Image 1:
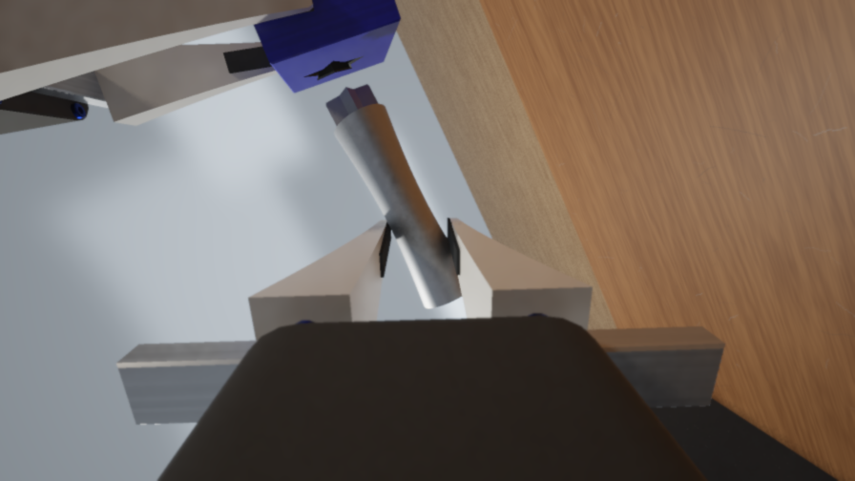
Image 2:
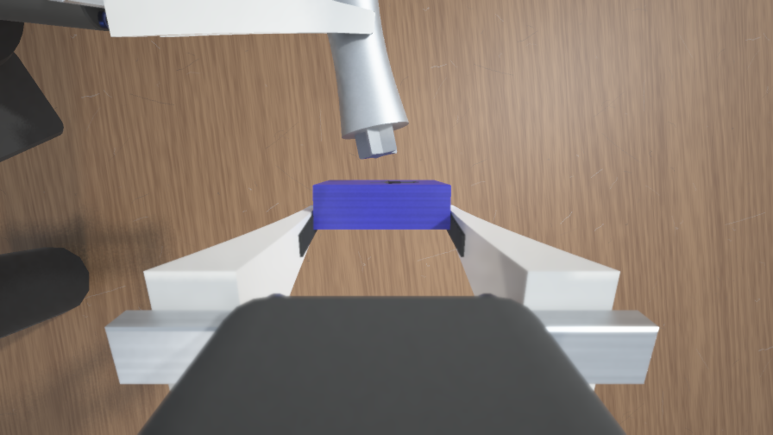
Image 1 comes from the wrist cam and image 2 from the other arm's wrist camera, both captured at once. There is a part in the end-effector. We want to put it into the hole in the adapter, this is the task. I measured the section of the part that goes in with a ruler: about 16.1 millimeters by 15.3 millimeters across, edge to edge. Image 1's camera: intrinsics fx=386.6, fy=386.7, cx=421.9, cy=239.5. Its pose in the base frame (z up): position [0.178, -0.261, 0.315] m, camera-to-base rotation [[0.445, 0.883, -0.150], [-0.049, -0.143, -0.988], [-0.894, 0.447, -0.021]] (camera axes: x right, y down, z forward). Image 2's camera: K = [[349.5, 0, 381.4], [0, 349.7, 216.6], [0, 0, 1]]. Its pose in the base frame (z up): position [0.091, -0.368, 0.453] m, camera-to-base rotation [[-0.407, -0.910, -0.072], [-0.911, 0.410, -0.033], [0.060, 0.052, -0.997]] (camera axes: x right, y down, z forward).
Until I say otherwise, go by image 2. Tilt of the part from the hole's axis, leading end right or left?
Right

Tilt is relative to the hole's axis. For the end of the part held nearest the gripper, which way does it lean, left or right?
left

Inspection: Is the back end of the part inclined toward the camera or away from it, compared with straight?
The back end is inclined 5.5° away from the camera.

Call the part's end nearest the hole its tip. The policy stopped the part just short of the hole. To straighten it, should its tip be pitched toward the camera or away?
Its tip should be pitched away from the camera.

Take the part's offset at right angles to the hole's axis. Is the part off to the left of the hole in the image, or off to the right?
It's off to the left.

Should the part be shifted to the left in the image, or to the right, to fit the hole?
It should be shifted to the right.
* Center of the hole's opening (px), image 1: [334, 68]
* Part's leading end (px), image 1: [346, 96]
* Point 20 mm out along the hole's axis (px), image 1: [356, 125]
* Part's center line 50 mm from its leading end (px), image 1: [414, 227]
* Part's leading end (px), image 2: [380, 155]
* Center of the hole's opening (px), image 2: [397, 182]
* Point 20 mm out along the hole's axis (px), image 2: [397, 130]
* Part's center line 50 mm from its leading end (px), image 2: [354, 28]
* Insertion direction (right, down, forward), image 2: [0.00, 0.99, 0.15]
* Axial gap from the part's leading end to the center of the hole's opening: 11 mm
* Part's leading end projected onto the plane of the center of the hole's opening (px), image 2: [380, 182]
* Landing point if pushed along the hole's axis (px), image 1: [334, 64]

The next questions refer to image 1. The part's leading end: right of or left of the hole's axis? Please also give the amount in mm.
Right, 1 mm

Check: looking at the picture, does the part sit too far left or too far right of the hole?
Too far right
